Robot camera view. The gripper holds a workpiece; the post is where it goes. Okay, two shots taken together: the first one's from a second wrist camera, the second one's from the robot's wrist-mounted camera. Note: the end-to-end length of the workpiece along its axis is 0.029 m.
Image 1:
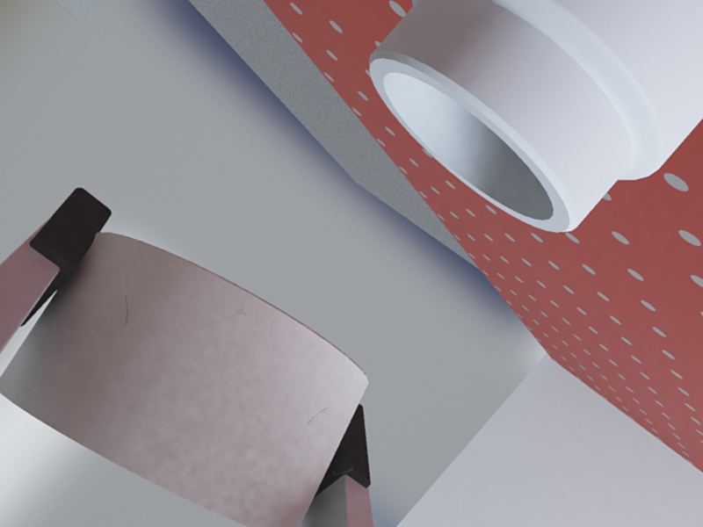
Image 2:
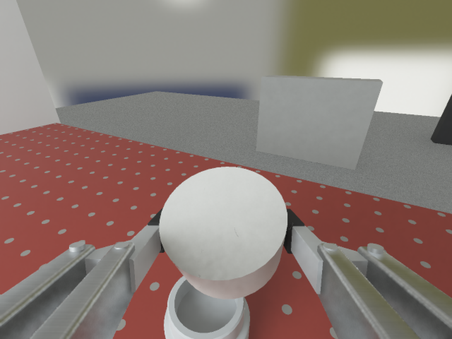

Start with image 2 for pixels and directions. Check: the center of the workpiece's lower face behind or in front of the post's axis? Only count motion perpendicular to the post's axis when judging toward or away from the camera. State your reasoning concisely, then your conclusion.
Image 2: leading end at (228, 241), post at (206, 298)
Image 1: leading end at (232, 314), post at (465, 149)
Let g be the gap along the axis, d the offset away from image 2's camera, and s the offset to the right in image 2
s ≈ 13.7 mm
In image 2 it looks 25.1 mm out along the axis: 0.54 g + 0.84 d - 0.07 s = 25.1
In image 1 it looks 49.0 mm out along the axis: 0.97 g + 0.23 d - 0.08 s = 49.0
Solving: g = 52.3 mm, d = -2.6 mm
=> in front

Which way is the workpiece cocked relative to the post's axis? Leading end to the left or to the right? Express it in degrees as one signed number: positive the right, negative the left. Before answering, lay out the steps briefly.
Leading end at (228, 241)
20 mm back along its center line: (224, 222)
If it were straight, that would be at (228, 211)
The difference has a component of 5.5 px to the left
At about 2.09 px/mm, that's 5.5 / 2.09 = 2.6 mm
Its back end leans asin(2.6 / 20) = 7° that way, so its leading end points to the right
=> 7

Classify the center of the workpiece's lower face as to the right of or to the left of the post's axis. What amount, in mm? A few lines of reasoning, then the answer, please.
Leading end at (228, 241), post at (206, 298)
Gap along the axis ≈ 52.1 mm
Pushed straight on, it lands at (227, 300)
Its miss has a component of 21.1 px to the right
Scale that way ≈ 1.54 px/mm
Offset = 21.1 / 1.54 = 13.7 mm
=> right, 13.7 mm

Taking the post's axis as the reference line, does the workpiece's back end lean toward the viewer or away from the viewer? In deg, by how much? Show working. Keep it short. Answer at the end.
If it were straight, the workpiece would be seen about 45° from end-on
It's seen about 25° from end-on
Its back end leans 45 - 25 = 20° toward the viewer, so its leading end points away from the viewer
=> toward, 20°
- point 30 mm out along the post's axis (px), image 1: (362, 267)
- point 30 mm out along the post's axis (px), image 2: (204, 267)
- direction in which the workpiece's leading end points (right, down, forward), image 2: [0.11, 0.65, 0.75]
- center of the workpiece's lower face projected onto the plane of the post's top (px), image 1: (419, 98)
